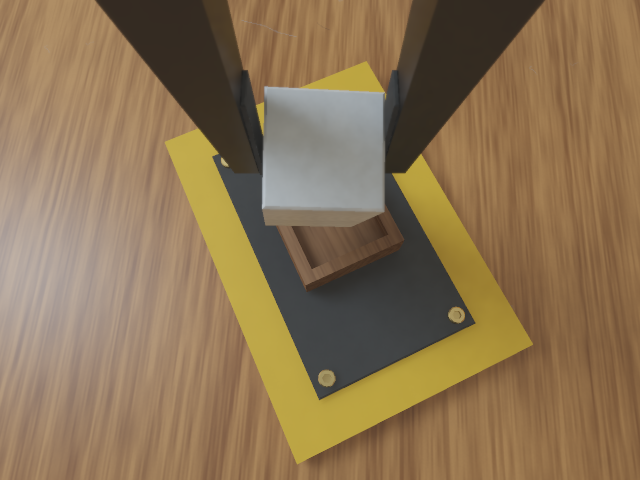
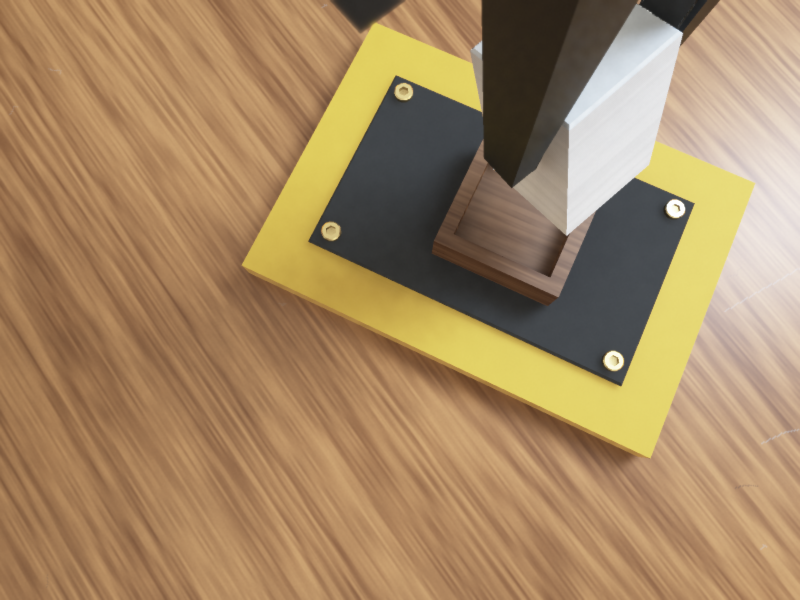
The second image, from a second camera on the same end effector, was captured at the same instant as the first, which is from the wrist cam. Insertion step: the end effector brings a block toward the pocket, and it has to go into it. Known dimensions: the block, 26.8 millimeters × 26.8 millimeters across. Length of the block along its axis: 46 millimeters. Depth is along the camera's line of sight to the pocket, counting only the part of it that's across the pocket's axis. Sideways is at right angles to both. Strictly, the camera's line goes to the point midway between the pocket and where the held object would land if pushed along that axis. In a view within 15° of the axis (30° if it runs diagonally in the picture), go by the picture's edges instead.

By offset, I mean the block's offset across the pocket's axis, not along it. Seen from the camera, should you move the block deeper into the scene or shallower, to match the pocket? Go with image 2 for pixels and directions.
Shallower
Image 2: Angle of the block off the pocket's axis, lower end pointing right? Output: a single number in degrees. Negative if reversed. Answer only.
15.6
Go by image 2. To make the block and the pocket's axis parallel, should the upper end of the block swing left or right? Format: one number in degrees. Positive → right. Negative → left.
15.6
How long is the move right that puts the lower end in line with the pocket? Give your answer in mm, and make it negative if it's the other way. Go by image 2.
-4.7
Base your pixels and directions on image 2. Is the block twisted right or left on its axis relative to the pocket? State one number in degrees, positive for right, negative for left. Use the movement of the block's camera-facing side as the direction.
-25.0
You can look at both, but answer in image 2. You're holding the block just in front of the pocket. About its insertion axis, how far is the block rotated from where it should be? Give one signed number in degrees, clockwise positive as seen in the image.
+25.0°
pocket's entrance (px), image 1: [332, 215]
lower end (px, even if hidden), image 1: [308, 183]
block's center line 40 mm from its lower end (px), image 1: [322, 155]
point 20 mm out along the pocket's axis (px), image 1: [333, 193]
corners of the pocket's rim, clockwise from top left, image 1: [277, 196], [351, 165], [388, 234], [311, 269]
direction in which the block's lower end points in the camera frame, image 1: [-0.10, 0.05, 0.99]
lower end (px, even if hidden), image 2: [568, 168]
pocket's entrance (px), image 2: [522, 210]
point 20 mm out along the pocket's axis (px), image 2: [537, 183]
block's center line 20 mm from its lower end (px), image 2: [569, 122]
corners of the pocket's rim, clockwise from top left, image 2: [495, 146], [590, 187], [550, 277], [453, 234]
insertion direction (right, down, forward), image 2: [0.00, 0.20, 0.98]
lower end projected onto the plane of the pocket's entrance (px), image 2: [547, 200]
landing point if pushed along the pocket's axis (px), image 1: [310, 209]
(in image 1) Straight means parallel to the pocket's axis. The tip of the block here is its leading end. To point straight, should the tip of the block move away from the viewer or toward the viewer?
toward
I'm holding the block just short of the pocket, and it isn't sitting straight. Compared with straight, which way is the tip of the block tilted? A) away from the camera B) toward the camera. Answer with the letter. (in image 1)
A
